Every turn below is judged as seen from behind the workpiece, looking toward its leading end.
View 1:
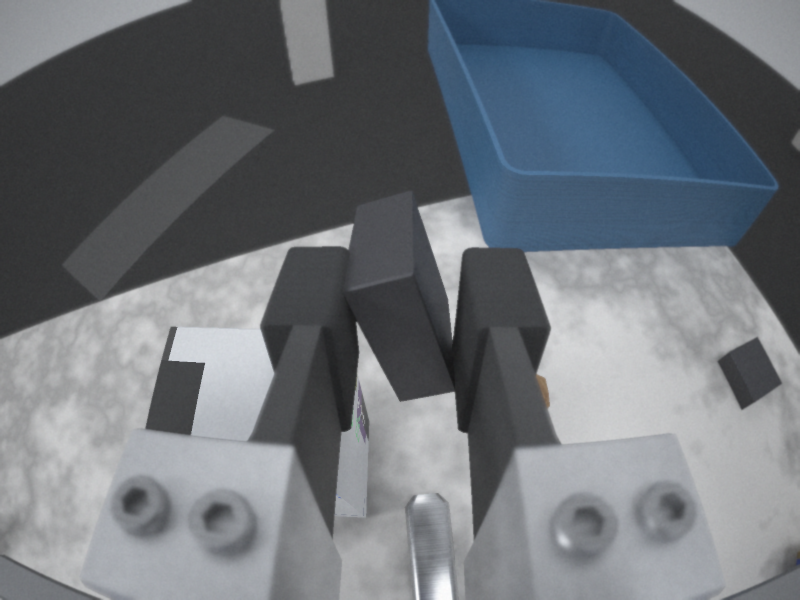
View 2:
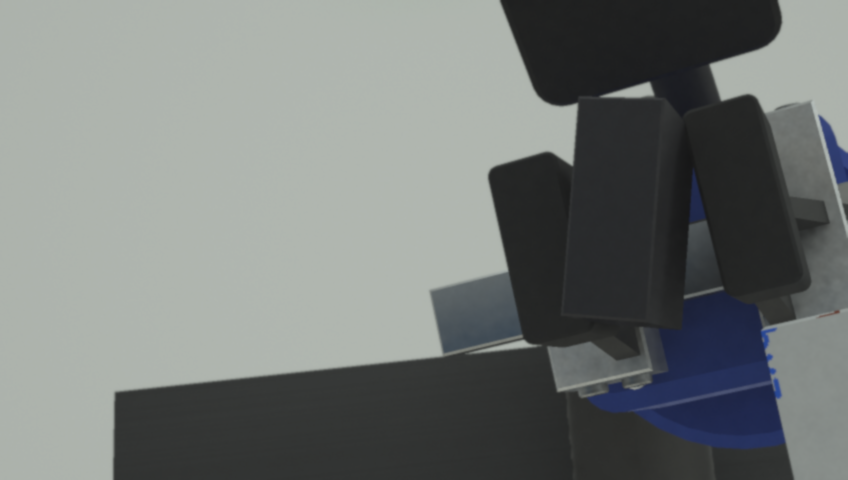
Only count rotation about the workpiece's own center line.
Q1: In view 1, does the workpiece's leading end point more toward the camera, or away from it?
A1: Away
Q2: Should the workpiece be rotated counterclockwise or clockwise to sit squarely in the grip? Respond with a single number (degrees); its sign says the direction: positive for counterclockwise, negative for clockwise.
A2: -18
